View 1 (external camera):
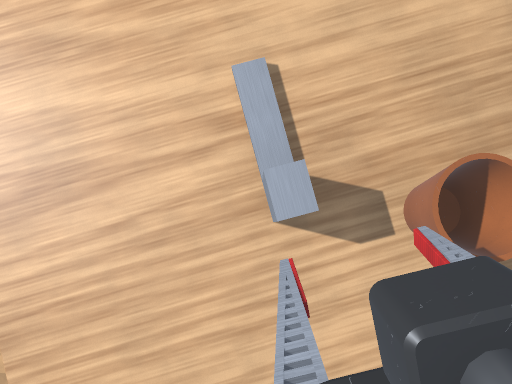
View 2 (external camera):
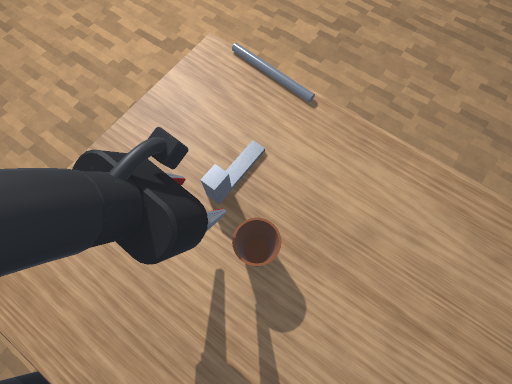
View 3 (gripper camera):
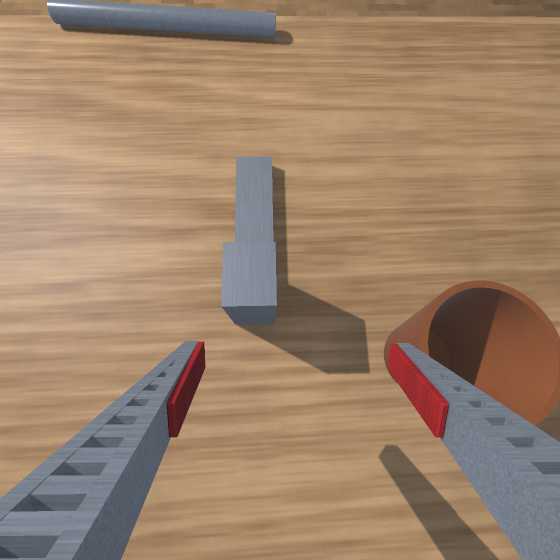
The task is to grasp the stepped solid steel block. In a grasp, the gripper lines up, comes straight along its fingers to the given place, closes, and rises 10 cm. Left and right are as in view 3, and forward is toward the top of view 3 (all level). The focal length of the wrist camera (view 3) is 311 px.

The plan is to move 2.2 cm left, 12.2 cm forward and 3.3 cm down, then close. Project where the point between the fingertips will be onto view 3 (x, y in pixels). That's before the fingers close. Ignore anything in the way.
(250, 134)

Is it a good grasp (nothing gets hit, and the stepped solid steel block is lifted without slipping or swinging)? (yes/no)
no

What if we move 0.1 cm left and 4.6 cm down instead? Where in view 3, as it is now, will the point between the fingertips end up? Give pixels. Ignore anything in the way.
(288, 358)

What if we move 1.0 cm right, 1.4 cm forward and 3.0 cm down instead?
(313, 327)

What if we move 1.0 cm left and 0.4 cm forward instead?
(269, 342)

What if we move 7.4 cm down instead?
(286, 360)

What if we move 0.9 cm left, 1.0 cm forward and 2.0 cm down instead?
(272, 332)

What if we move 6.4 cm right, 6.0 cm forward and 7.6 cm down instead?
(385, 264)

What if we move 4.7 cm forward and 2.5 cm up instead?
(302, 200)

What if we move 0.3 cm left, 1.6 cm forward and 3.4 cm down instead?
(285, 323)
